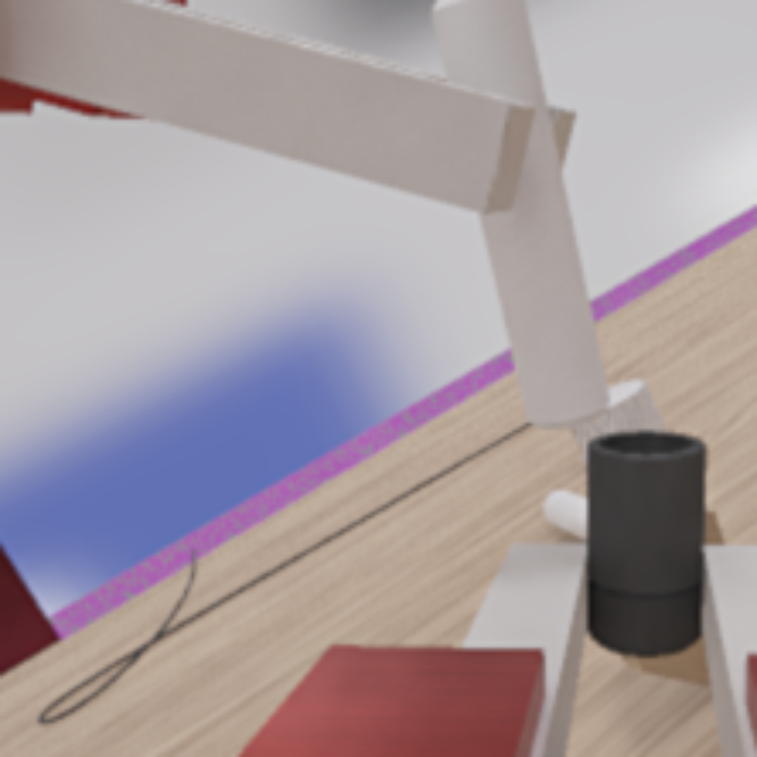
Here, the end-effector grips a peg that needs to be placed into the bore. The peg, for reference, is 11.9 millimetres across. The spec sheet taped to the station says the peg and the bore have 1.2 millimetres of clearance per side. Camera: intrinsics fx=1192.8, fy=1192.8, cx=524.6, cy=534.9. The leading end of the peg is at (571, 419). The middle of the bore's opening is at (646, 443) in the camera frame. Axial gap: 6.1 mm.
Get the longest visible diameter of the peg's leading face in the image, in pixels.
67 px
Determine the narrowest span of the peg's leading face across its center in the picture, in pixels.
15 px
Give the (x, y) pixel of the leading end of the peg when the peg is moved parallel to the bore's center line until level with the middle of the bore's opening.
(571, 461)
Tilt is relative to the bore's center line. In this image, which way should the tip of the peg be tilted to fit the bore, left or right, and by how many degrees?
Left, 12 degrees
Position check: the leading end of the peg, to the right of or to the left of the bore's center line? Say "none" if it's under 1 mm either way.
left
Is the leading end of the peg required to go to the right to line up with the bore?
yes
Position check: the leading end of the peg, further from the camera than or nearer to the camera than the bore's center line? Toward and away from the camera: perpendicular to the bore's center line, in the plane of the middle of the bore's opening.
nearer
